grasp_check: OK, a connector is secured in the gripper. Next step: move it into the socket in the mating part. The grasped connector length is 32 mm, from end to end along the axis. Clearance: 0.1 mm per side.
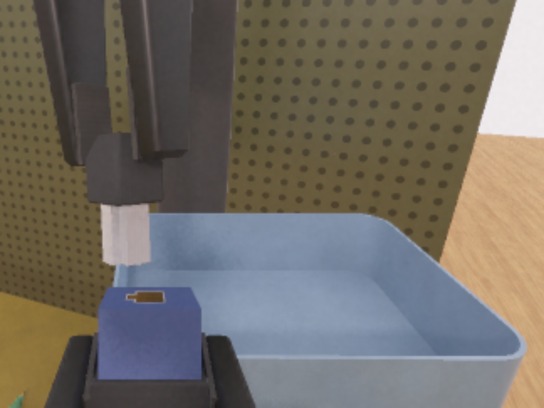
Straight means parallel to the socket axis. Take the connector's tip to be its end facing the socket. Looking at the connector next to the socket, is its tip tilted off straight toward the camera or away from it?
Its tip is tilted off away from the camera.
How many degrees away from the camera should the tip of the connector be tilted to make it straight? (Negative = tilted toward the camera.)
-5°
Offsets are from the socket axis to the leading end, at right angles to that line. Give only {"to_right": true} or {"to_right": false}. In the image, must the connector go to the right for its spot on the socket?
{"to_right": true}
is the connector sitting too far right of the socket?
no
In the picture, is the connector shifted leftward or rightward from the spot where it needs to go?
It's shifted leftward.
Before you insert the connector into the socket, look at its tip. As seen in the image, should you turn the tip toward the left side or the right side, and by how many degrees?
The left side, 2 degrees
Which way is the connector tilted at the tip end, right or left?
Right
